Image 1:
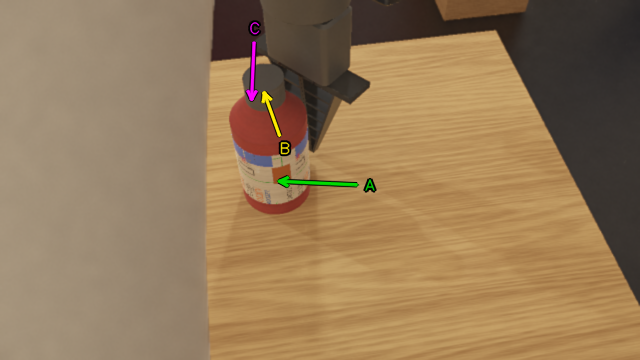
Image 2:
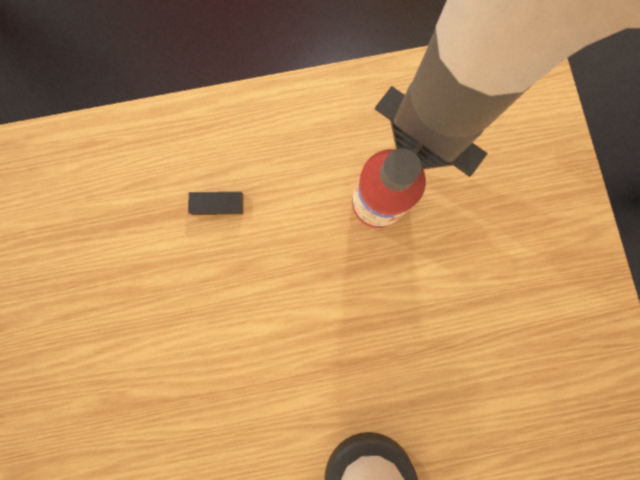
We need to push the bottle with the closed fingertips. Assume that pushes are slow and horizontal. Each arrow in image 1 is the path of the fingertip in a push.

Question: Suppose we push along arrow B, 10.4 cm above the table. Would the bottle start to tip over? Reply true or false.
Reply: true
